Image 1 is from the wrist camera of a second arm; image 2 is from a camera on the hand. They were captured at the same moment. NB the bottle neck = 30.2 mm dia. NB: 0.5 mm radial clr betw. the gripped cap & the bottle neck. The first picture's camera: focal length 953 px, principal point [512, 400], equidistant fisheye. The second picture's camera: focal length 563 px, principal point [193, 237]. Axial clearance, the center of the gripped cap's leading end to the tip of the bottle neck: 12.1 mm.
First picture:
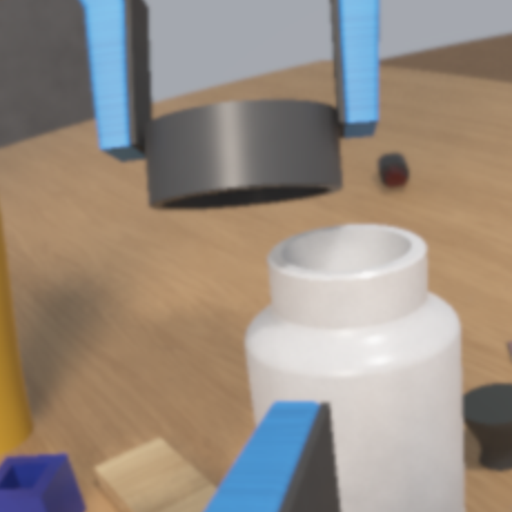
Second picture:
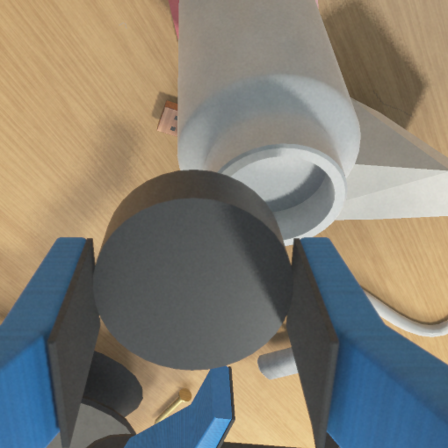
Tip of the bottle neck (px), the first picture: [346, 248]
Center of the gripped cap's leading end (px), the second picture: [193, 253]
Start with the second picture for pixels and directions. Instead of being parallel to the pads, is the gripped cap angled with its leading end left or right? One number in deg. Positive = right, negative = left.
0
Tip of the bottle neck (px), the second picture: [276, 202]
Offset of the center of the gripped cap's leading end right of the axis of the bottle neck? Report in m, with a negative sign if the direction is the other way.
-0.018
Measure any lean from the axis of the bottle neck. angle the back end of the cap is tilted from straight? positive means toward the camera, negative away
+21°
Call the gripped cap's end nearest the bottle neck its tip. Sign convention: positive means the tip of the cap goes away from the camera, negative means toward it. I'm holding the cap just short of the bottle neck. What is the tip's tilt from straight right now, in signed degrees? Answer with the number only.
21
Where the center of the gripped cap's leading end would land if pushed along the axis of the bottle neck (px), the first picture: [252, 260]
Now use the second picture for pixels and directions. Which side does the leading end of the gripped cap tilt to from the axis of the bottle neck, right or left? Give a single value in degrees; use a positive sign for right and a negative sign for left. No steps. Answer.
-2
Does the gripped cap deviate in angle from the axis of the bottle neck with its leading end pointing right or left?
Left
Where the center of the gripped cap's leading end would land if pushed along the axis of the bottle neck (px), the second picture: [192, 211]
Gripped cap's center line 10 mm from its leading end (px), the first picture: [242, 143]
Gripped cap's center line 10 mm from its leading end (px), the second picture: [193, 278]
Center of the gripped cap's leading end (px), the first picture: [246, 198]
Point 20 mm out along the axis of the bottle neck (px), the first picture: [340, 144]
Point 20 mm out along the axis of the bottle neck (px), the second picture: [288, 275]
